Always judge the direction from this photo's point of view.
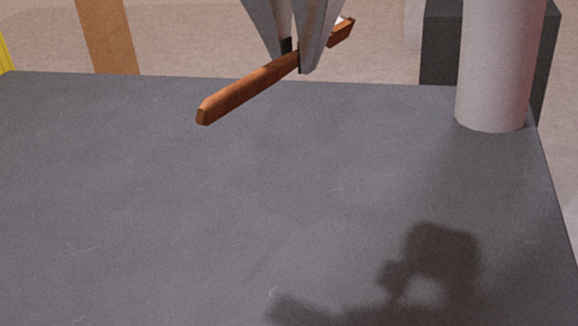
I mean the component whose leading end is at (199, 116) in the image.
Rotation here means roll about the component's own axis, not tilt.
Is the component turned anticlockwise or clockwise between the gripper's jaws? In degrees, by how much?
23° clockwise
